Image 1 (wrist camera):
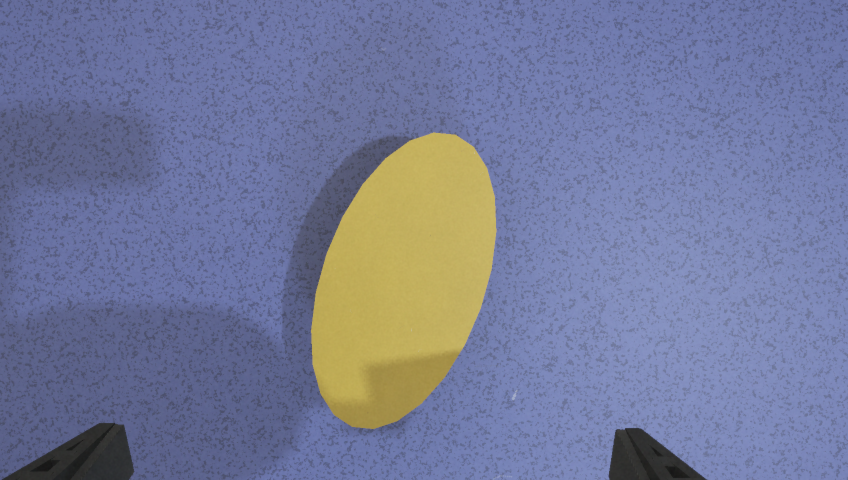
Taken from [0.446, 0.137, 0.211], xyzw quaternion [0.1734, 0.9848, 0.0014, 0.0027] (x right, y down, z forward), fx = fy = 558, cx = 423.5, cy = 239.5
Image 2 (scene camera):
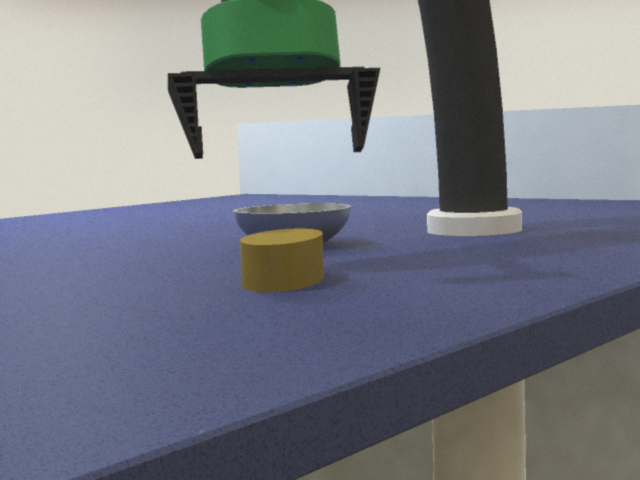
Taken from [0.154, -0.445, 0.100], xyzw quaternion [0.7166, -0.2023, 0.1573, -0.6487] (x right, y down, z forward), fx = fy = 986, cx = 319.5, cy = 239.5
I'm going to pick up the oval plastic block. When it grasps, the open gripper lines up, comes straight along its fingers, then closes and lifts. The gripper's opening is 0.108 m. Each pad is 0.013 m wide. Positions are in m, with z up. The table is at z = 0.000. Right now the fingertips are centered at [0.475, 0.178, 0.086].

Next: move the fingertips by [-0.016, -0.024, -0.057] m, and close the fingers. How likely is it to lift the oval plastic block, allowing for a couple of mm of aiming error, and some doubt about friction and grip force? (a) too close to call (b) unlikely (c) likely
a

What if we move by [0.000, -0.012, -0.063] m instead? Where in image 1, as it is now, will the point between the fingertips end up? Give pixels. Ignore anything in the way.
[377, 346]

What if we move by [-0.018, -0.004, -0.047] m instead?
[436, 360]
